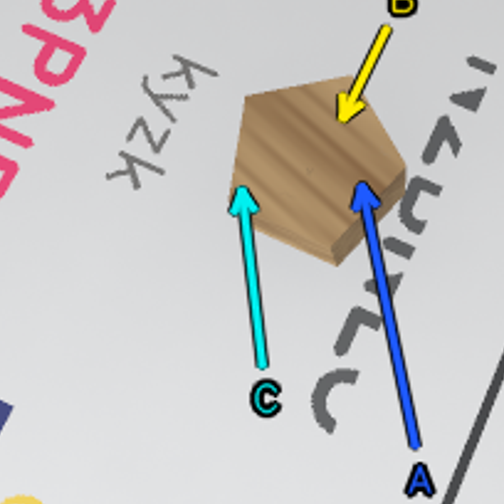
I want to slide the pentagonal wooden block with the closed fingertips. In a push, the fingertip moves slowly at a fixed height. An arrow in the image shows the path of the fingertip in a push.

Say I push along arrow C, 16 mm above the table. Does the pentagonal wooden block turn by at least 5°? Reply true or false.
true

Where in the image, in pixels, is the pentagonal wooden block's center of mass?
(317, 171)

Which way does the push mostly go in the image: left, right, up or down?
up

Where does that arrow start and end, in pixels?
From (262, 365) to (241, 190)
